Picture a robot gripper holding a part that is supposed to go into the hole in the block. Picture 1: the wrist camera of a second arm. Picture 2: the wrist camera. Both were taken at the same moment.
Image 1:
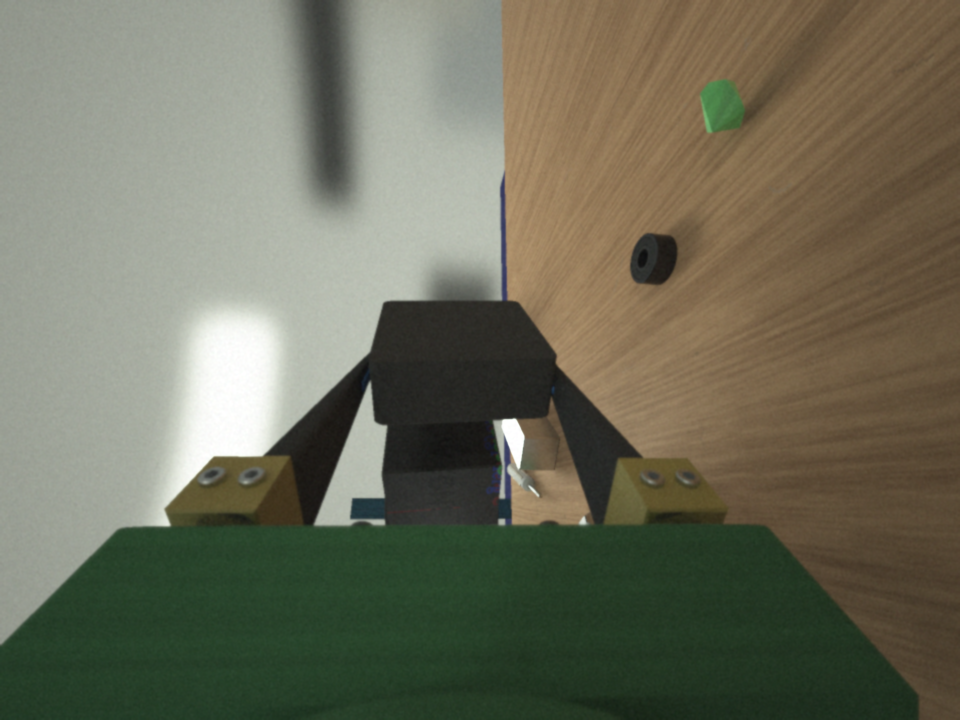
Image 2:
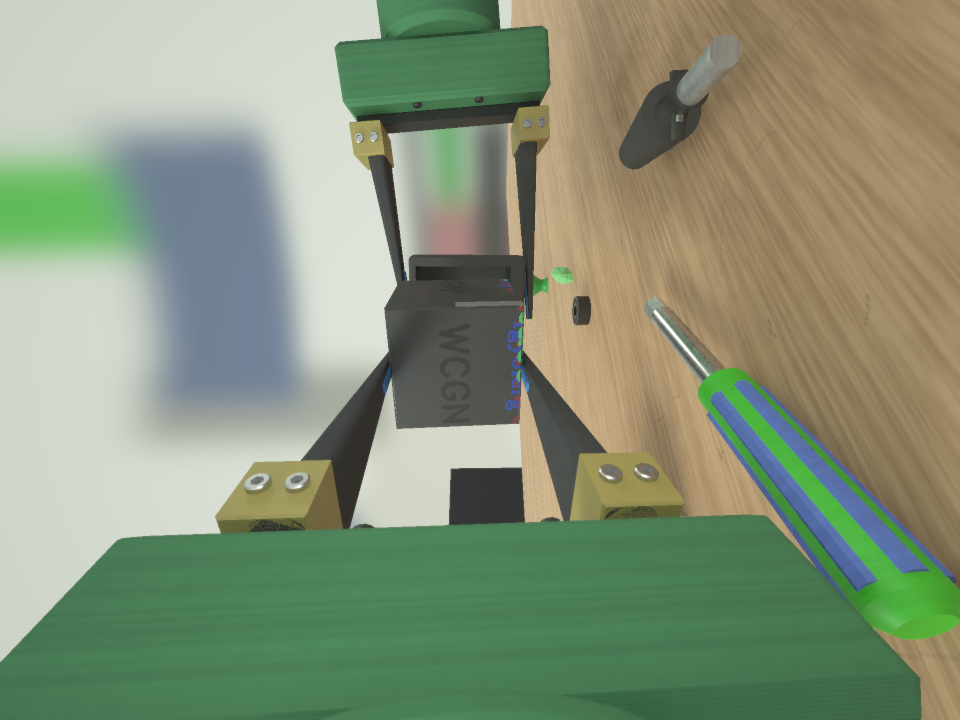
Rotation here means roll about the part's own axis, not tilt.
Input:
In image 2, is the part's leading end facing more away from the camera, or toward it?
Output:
away
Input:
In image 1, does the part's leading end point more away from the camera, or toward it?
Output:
toward
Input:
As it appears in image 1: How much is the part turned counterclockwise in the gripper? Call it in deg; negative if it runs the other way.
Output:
-1
